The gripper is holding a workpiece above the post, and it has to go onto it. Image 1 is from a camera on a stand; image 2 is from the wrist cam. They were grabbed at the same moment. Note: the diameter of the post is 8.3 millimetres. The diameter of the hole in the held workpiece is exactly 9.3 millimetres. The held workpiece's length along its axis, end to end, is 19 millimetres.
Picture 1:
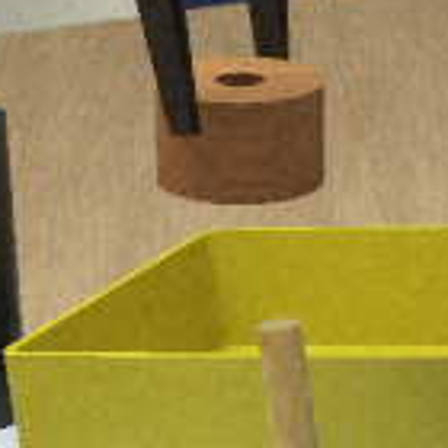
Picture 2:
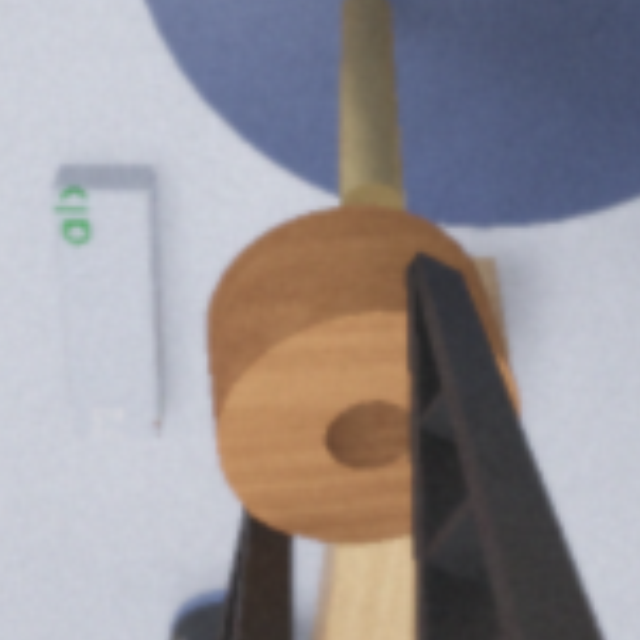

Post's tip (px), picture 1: (278, 324)
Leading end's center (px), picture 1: (240, 180)
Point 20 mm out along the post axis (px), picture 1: (263, 220)
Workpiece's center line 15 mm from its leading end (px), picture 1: (240, 101)
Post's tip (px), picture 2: (371, 212)
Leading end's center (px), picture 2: (346, 321)
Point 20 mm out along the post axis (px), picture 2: (374, 296)
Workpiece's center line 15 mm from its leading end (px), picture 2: (365, 409)
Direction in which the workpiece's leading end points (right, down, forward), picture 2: [-0.13, -0.66, 0.74]
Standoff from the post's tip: 2.78 cm
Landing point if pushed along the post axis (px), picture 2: (346, 201)
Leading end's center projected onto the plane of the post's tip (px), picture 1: (261, 324)
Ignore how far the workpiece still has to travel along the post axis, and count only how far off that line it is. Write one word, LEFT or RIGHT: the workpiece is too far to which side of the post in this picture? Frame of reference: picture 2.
LEFT
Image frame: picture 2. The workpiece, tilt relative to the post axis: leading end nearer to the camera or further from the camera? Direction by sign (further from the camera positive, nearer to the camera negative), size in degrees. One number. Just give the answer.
-4.6
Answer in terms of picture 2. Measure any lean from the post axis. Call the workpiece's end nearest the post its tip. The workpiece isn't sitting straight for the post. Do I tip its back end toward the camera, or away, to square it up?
Toward
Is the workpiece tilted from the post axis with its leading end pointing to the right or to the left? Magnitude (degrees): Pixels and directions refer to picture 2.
Left, 7.3°
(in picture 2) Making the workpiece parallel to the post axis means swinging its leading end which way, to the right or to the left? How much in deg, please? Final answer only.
Right, 7.3°
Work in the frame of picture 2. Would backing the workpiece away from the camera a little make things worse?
No
